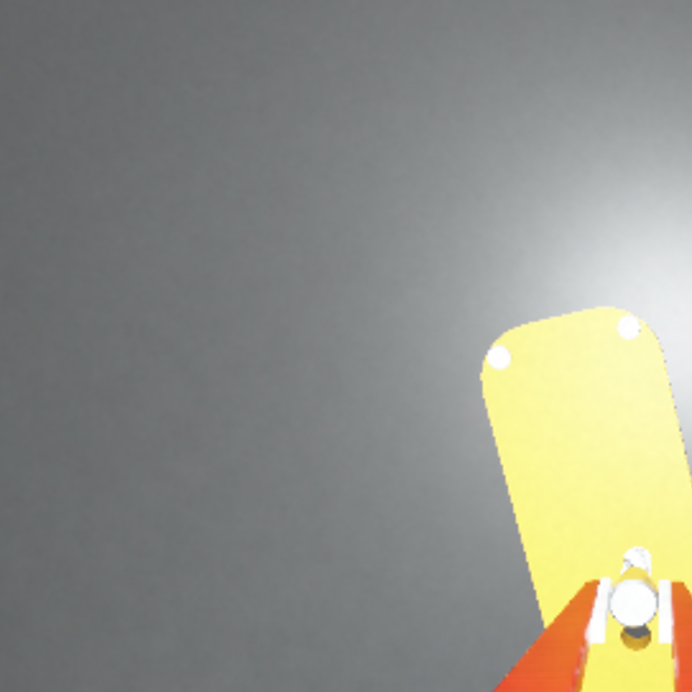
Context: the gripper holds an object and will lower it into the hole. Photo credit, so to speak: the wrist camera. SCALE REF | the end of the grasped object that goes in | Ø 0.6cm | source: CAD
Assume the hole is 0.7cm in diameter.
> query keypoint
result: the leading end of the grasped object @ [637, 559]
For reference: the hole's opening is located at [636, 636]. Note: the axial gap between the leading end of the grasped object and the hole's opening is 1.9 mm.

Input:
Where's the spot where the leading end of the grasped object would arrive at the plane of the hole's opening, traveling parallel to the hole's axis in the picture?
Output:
[637, 557]

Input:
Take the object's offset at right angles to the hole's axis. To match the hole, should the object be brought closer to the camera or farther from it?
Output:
Farther

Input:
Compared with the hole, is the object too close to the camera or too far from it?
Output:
Too close

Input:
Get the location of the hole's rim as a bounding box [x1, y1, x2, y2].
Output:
[620, 621, 651, 650]

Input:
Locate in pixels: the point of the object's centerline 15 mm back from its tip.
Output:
[635, 581]

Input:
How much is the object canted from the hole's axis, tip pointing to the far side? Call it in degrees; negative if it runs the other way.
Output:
0

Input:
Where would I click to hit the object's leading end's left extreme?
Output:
[624, 557]

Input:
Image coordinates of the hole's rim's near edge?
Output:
[638, 621]
